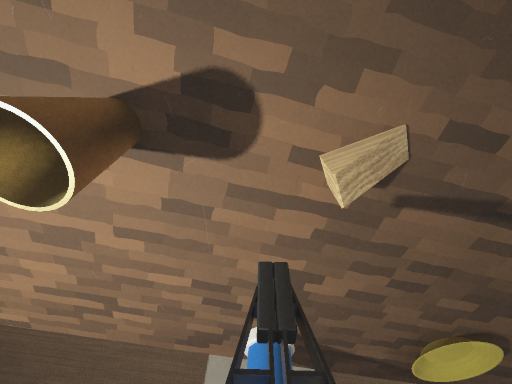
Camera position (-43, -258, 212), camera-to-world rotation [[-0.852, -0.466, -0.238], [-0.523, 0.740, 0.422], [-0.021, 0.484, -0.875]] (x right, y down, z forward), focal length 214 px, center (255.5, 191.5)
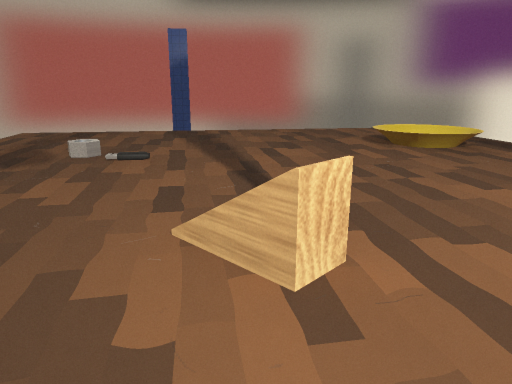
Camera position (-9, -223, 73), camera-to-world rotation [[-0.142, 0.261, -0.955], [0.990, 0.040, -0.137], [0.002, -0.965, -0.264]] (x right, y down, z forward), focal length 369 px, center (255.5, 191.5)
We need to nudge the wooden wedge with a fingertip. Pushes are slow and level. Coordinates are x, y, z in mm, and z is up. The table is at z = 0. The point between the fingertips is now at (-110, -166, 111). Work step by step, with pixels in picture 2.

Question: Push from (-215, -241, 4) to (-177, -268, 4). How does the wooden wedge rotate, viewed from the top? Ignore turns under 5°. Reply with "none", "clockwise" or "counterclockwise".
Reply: Center of mass: (270, 221)
Path: (276, 211) to (214, 233)
Looking along the push, its line passes 31 mm right of the center of mass.
Pushing on the right turns it counterclockwise.
Answer: counterclockwise
